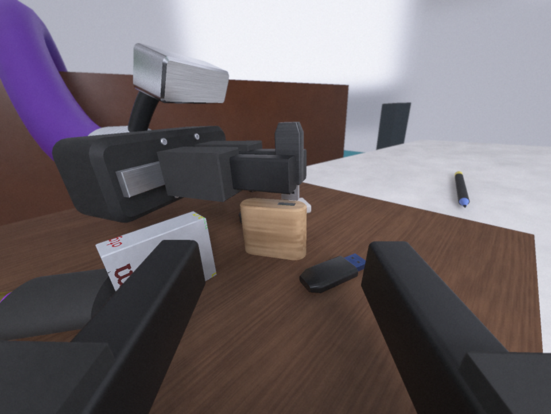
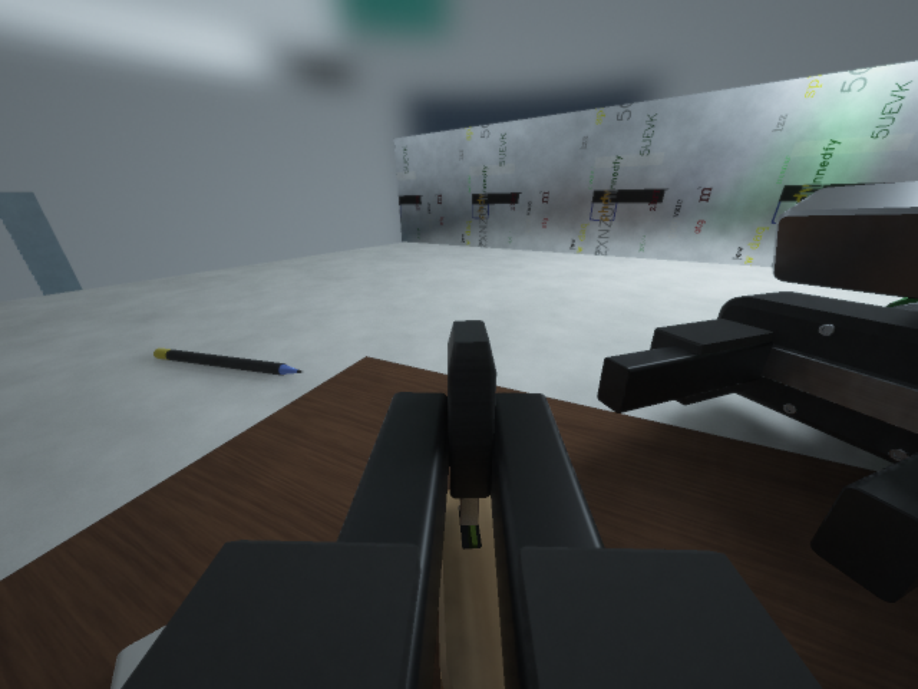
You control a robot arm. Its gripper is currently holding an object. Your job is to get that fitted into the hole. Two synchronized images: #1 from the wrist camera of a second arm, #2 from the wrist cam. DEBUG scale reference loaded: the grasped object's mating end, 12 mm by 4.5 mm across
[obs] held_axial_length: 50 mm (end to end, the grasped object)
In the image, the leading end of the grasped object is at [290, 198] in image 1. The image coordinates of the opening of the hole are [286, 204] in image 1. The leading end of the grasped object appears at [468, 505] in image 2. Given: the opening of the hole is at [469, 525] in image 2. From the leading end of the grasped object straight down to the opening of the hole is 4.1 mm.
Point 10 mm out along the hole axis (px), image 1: [286, 190]
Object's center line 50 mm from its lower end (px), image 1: [288, 122]
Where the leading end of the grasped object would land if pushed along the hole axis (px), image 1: [290, 204]
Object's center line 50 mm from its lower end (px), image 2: [470, 330]
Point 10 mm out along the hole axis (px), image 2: [469, 498]

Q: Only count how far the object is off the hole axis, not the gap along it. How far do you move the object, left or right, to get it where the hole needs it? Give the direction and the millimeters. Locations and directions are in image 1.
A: 2.7 mm left

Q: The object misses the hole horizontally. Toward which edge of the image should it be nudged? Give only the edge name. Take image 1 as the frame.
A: left
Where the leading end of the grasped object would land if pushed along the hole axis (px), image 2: [468, 515]
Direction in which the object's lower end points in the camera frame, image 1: [0.04, 0.92, 0.40]

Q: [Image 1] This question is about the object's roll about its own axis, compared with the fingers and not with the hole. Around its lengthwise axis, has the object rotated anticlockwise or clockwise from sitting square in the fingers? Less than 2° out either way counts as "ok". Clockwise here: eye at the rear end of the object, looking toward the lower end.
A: Anticlockwise
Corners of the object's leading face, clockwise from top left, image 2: [459, 486], [474, 486], [478, 525], [460, 526]

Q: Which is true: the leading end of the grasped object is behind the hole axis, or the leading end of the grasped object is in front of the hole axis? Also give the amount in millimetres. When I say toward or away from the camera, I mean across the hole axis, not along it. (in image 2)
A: Behind, 2.8 mm
